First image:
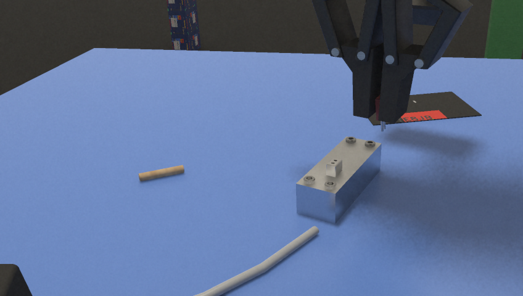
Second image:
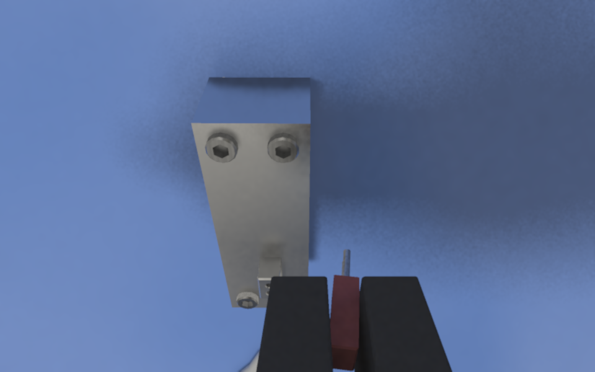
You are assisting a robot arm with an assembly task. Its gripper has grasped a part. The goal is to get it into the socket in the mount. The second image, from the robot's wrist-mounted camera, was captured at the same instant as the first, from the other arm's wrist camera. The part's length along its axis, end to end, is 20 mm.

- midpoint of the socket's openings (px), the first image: (334, 161)
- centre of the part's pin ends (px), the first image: (383, 129)
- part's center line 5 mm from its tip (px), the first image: (382, 121)
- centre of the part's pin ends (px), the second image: (346, 256)
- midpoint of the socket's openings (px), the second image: (269, 289)
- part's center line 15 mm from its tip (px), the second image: (343, 328)
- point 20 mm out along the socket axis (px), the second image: (263, 365)
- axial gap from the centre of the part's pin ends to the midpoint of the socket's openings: 11.2 mm
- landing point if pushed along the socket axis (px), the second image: (342, 215)
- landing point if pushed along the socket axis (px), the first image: (382, 147)
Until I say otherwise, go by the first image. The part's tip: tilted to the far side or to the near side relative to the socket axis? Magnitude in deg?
2 deg to the near side
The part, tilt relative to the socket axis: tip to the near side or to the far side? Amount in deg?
2 deg to the near side
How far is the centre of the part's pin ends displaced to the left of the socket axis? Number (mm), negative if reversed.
-26.9
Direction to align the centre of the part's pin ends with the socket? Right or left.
left
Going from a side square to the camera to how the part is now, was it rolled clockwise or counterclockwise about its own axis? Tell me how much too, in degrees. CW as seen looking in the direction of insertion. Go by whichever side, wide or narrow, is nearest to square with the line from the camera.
Hard to tell from this view: probably between 55 deg clockwise and 1 deg clockwise. I'd look again from closer, or from another side.
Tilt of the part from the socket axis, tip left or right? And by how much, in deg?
6 deg right
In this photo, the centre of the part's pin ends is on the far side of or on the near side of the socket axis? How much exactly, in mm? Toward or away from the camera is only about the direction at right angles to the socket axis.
20.2 mm to the far side
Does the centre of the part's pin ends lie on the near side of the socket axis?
no
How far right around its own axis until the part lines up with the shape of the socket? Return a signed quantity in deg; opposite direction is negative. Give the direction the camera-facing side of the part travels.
0
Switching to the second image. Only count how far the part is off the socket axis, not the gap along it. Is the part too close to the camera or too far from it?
Too close
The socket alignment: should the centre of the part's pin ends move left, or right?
left
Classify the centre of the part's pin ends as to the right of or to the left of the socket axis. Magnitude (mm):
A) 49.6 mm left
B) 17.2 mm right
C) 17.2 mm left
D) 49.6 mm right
B
